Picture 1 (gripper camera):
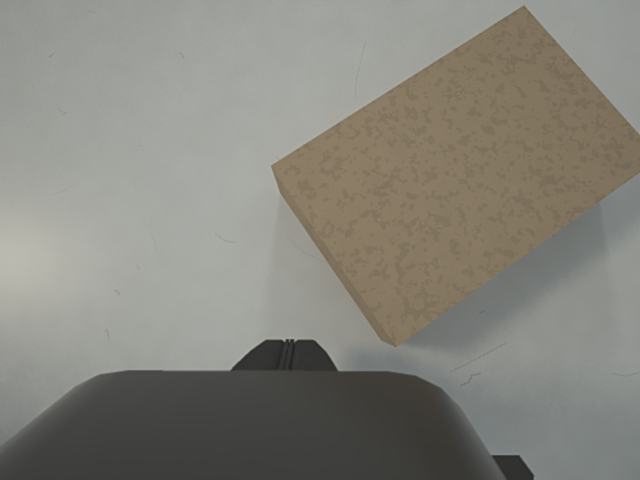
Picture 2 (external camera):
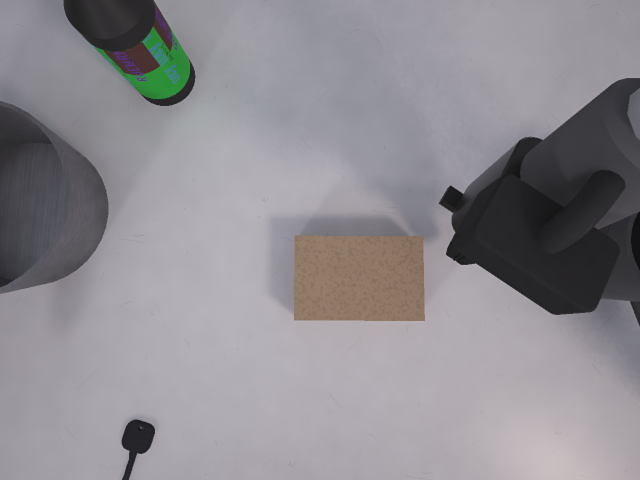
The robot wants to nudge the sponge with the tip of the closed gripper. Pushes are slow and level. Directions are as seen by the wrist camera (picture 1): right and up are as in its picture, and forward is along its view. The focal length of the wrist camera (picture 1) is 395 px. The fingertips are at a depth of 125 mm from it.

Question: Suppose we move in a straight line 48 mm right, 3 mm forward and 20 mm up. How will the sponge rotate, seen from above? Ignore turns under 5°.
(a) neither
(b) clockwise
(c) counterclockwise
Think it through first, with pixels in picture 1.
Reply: The push goes from (290, 362) to (438, 299).
In picture 1, it goes mostly right.
The center of mass is at (450, 177). Projected to the push's height, it's at (460, 166).
The push's line passes below the center of mass.
Pushing right, below the center of mass, turns it counterclockwise.
Answer: c
